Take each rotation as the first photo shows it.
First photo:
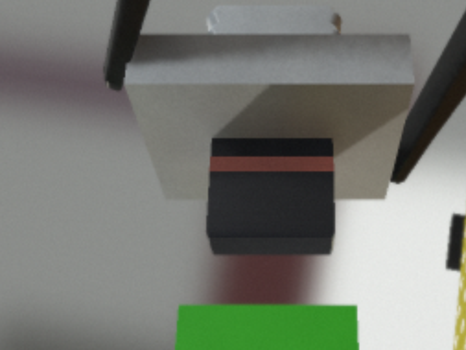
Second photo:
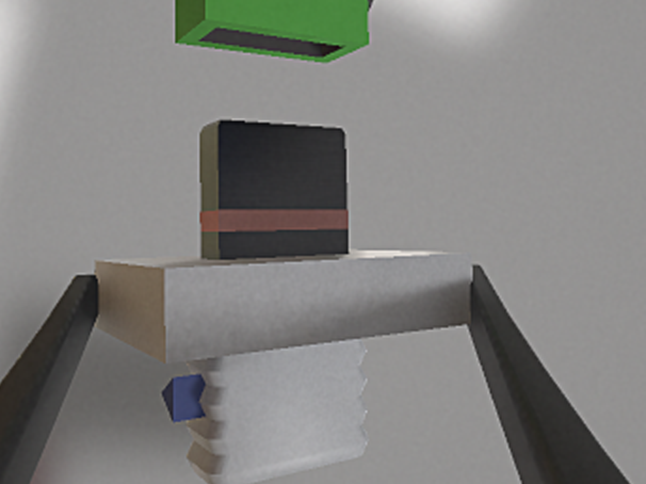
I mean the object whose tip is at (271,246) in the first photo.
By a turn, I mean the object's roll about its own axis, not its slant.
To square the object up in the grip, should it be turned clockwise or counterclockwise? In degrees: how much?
Clockwise, 29.7°
